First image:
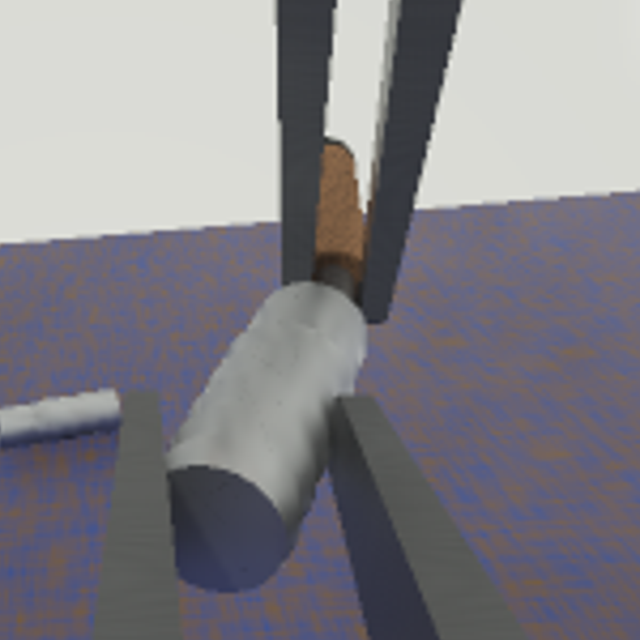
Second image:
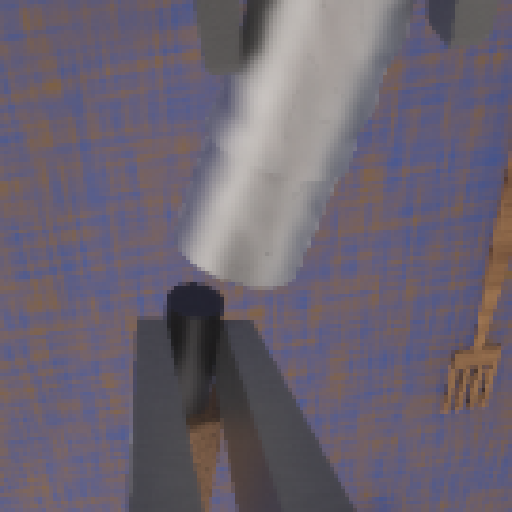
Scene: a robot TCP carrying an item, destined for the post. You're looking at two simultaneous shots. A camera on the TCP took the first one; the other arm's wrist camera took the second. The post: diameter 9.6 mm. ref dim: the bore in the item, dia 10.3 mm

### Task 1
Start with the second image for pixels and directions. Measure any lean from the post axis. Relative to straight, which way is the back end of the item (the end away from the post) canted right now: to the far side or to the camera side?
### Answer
Far side
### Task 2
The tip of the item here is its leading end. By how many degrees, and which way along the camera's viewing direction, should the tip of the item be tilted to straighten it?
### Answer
6° away from the camera
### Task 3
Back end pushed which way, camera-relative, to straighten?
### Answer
Toward the camera.
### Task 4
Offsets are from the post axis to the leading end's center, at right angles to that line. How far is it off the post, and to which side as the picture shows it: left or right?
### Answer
5.2 mm to the right
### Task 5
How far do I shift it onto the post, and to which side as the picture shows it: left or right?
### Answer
5.2 mm to the left
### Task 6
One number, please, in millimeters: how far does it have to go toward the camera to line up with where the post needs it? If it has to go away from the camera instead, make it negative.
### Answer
-2.6 mm
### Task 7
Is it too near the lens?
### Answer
Yes
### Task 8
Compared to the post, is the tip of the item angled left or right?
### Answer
Left.
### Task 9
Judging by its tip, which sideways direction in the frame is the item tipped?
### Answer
Left
